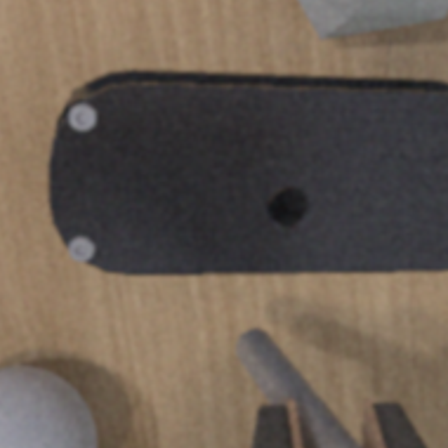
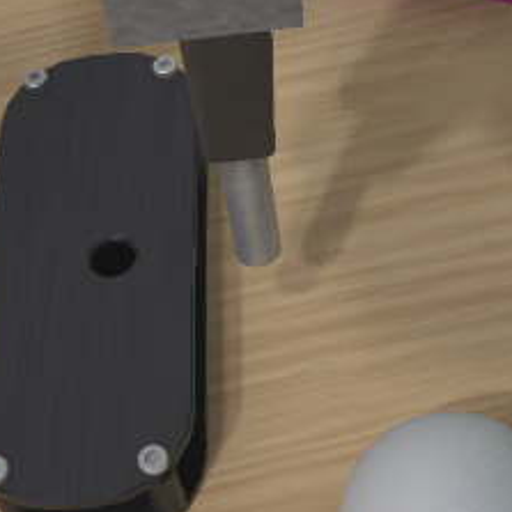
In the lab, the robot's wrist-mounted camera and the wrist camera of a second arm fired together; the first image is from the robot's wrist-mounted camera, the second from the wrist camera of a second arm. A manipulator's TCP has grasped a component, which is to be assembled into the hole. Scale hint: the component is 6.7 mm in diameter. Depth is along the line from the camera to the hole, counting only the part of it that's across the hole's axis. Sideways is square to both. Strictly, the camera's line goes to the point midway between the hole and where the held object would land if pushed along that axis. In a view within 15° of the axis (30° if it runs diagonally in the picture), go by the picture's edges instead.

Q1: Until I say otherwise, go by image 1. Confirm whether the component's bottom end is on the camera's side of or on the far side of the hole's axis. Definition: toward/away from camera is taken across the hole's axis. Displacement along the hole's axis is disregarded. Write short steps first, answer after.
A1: Image 1: leading end at (253, 346), hole at (288, 208)
Image 2: leading end at (258, 250), hole at (112, 255)
Let g be the gap along the axis, d the offset away from image 1's camera, and s the offset to the right in image 1
s ≈ -16.2 mm
In image 1 it looks 16.0 mm out along the axis: 0.4 g + 0.91 d + 0.13 s = 16.0
In image 2 it looks -5.6 mm out along the axis: 0.62 g + 0.17 d + 0.77 s = -5.6
Solving: g = 6.4 mm, d = 17.1 mm
=> far side
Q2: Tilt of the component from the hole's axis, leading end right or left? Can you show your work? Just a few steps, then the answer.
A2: Leading end at (253, 346)
20 mm back along its center line: (299, 406)
If it were straight, that would be at (278, 411)
The difference has a component of 21.1 px right
At about 6.71 px/mm, that's 21.1 / 6.71 = 3.1 mm
Its back end leans asin(3.1 / 20) = 9° that way, so its leading end points left
=> left
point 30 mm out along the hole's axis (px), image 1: (338, 279)
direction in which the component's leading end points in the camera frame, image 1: [-0.33, -0.24, 0.91]
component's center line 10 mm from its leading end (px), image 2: (249, 199)
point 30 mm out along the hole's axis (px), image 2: (72, 124)
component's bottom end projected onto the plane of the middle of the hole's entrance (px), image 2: (262, 276)
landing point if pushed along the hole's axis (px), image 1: (246, 328)
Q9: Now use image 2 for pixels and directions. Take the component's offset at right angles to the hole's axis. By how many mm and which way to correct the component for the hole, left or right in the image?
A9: 21.2 mm left
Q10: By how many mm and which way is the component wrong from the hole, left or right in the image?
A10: 21.2 mm right
